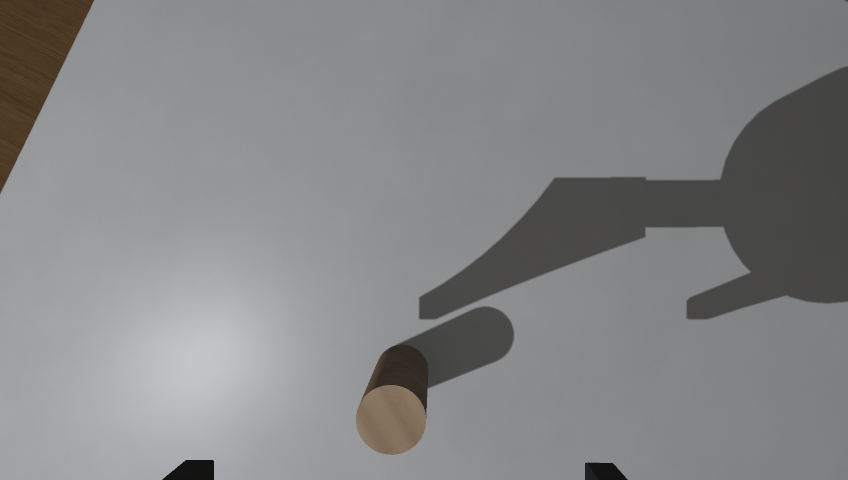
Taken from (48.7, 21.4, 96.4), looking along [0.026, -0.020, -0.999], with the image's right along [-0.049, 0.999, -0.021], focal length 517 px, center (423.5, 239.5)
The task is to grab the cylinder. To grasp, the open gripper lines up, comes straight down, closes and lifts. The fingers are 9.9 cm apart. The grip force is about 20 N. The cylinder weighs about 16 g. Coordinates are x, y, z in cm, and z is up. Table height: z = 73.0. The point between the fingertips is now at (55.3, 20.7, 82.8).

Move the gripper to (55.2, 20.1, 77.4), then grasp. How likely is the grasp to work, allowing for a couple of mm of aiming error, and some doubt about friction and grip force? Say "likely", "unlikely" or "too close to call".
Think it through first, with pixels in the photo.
Open fingertips: (259, 400) and (525, 401)
Their height above the table: 4.4 cm
Way in: clear.
The fingers overlap it by 1.6 cm from their tips.
Width at the pads: 2.3 cm
Once gripped, the pads press on it head-on.
Weight: about 16 g
Center of mass: (397, 391), 0.1 cm horizontally from the middle of where it's gripped
The pads can hold that.
Answer: likely
